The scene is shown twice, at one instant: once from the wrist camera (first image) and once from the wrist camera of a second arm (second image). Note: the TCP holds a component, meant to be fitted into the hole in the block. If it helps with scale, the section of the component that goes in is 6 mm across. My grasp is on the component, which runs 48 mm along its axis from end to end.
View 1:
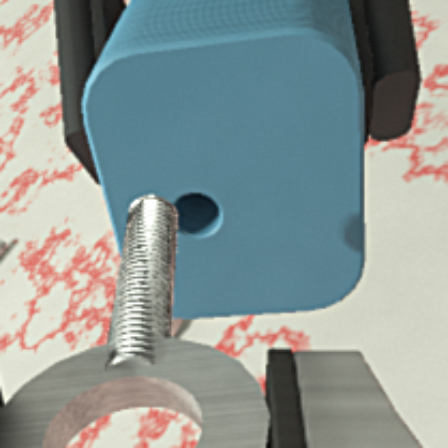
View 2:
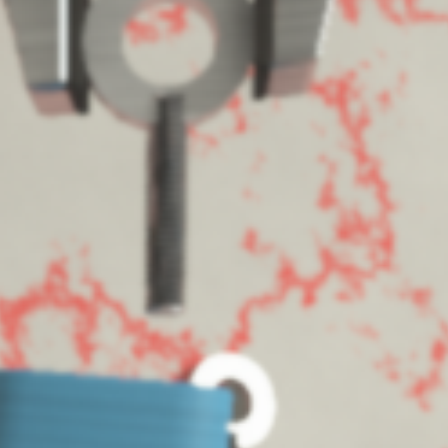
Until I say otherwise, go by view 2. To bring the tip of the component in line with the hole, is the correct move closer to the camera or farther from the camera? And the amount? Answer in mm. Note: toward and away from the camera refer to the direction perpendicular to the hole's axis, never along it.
farther, 6.4 mm
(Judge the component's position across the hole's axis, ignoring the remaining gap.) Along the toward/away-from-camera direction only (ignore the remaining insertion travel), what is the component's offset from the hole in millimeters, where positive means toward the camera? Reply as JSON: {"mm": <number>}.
{"mm": 6.4}
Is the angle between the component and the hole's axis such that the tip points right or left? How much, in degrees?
right, 5°
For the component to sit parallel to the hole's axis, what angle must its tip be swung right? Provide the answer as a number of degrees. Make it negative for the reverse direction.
-5
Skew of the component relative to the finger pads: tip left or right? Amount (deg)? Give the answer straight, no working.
0°
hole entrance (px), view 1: (196,215)
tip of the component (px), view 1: (153,216)
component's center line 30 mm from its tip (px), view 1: (133,389)
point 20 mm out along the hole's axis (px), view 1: (179,307)
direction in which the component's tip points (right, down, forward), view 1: [0.00, -0.67, 0.74]
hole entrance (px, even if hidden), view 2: (132,393)
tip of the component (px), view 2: (165,312)
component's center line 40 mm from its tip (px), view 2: (168,20)
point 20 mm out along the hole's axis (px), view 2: (145,256)
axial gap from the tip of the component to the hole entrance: 10.9 mm
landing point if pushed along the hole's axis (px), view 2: (157,391)
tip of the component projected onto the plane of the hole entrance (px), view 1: (165,172)
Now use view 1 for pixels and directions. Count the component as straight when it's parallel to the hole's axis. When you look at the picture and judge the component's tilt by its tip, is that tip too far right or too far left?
The tip is too far left.
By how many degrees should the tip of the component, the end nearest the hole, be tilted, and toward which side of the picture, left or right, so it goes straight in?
4° to the right
